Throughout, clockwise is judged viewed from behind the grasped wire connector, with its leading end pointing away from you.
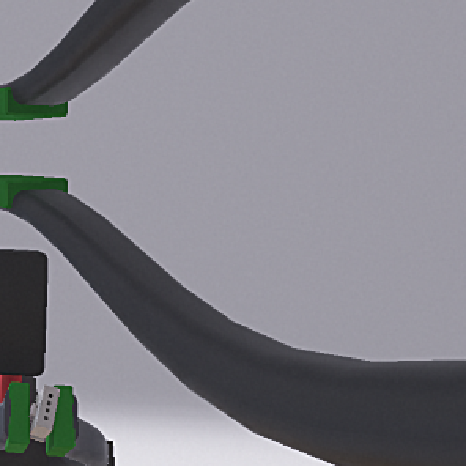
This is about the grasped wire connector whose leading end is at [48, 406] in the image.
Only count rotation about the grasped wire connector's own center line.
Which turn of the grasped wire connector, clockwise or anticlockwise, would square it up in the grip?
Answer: clockwise
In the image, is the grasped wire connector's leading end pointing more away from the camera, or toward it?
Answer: toward
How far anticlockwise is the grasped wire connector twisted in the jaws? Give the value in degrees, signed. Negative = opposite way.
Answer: 13
